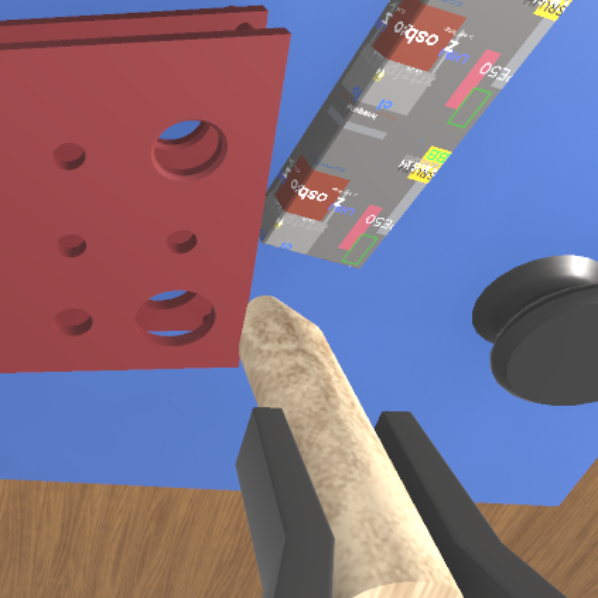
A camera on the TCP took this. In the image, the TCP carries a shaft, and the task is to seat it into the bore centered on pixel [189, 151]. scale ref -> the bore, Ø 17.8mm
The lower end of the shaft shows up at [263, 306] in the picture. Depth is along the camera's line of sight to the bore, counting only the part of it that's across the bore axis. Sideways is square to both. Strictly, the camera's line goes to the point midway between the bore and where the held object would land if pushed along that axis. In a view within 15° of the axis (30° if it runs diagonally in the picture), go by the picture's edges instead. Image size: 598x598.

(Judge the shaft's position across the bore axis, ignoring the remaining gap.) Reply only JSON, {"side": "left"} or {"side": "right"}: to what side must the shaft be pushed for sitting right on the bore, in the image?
{"side": "left"}

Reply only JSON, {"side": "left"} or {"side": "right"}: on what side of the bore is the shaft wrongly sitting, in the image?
{"side": "right"}

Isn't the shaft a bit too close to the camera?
No

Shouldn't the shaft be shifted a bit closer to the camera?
Yes

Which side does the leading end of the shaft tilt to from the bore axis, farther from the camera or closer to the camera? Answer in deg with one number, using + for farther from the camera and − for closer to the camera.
0

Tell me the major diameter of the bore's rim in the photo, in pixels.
69 px

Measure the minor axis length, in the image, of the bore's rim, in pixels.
54 px

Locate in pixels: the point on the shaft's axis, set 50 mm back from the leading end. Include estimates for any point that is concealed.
[379, 565]

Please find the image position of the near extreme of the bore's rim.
[177, 125]
